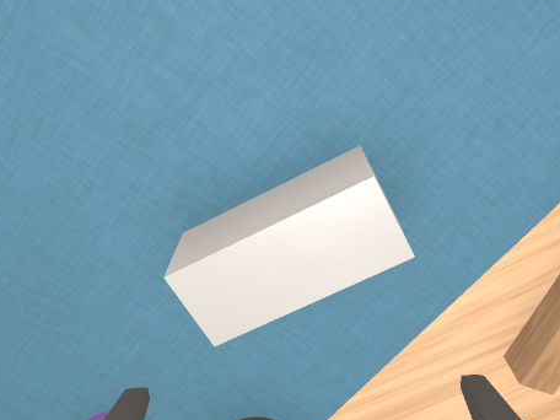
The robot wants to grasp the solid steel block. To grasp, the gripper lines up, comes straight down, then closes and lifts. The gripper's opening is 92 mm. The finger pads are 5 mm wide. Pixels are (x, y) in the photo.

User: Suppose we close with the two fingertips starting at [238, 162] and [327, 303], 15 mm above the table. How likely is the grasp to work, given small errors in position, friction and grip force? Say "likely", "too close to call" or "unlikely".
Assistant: too close to call
